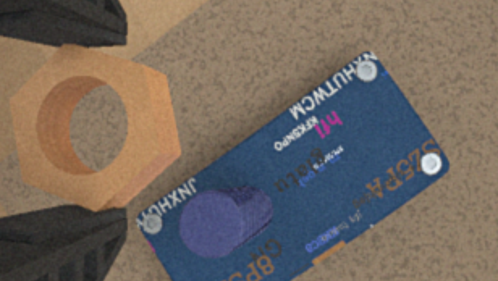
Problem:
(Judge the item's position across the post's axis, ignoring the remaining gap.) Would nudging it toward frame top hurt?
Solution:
Yes
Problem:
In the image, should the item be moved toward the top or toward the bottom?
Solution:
Bottom
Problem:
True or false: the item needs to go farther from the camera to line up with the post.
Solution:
False
